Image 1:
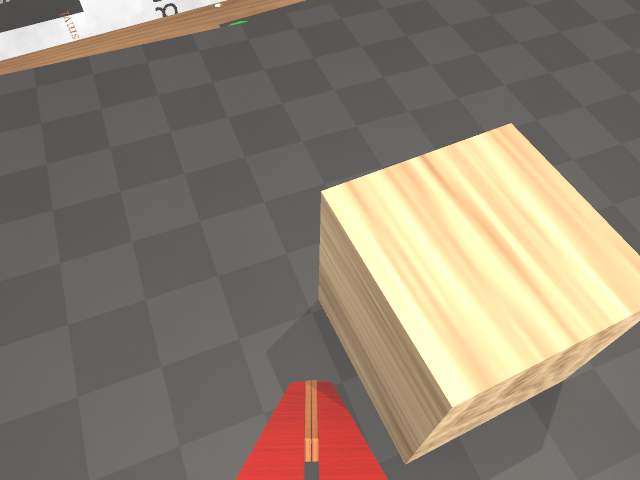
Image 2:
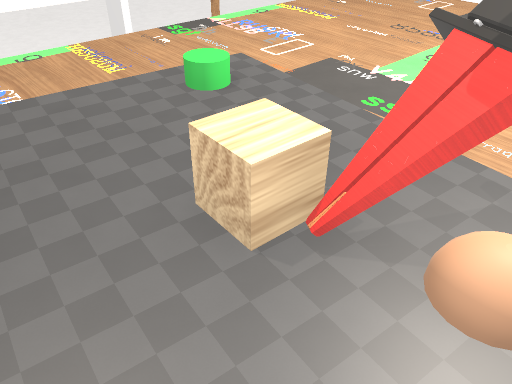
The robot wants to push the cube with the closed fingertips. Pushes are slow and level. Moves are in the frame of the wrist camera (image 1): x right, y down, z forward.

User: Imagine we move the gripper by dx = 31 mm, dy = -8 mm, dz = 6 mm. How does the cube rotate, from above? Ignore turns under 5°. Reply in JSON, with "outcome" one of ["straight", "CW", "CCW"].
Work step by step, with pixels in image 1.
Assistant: The push goes from (311, 389) to (418, 355).
In image 1, it goes mostly right.
The center of mass is at (457, 296). Projected to the push's height, it's at (443, 323).
The push's line passes below the center of mass.
Pushing right, below the center of mass, turns it counterclockwise.
Answer: {"outcome": "CCW"}
